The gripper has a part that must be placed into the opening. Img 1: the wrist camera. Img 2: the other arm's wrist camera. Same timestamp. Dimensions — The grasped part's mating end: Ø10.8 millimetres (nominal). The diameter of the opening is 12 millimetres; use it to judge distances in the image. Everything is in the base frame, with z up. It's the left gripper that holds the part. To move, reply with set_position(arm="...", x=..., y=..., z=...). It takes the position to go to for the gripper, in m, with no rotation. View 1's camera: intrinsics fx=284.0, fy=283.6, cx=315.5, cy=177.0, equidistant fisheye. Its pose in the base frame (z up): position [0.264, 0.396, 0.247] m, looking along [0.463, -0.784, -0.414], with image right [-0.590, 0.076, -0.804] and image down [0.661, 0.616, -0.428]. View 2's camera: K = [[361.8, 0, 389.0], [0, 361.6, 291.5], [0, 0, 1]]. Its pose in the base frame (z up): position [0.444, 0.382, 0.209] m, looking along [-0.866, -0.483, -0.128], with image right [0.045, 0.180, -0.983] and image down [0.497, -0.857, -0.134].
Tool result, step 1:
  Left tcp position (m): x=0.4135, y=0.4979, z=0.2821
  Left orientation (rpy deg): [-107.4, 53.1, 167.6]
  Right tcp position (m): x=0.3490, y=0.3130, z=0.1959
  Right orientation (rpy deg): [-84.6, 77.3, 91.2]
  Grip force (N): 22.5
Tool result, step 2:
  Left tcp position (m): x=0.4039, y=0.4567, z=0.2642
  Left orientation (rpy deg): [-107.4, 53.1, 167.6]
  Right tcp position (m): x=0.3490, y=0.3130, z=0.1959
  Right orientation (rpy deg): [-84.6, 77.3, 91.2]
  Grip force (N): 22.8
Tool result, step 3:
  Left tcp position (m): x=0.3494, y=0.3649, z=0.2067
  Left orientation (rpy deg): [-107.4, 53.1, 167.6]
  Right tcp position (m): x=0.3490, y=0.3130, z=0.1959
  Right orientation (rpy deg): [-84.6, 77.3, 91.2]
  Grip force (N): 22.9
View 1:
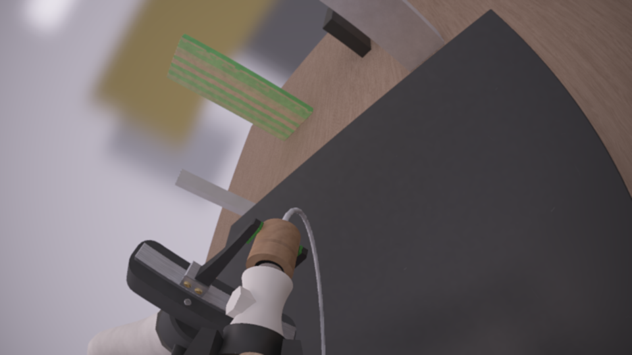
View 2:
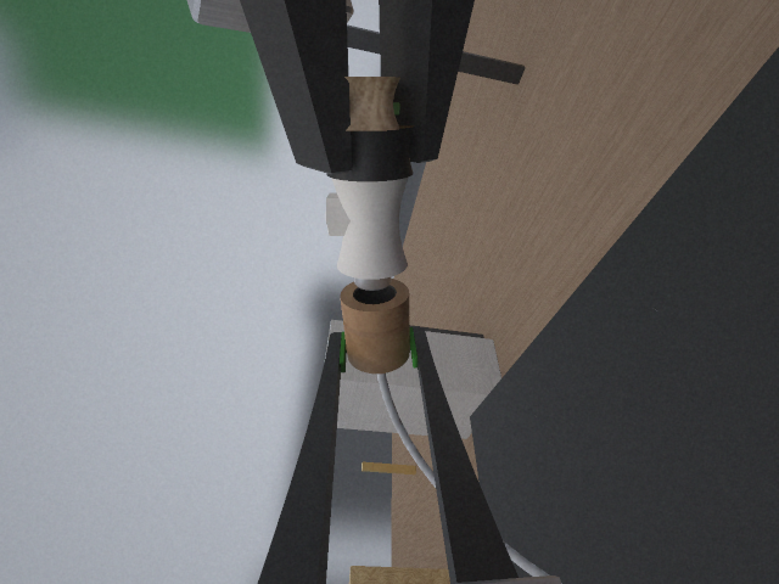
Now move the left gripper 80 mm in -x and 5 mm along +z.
set_position(arm="left", x=0.2694, y=0.3649, z=0.2117)
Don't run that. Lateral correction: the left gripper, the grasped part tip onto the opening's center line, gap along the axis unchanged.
set_position(arm="left", x=0.3516, y=0.3650, z=0.2063)
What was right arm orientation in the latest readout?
[-84.6, 77.3, 91.2]
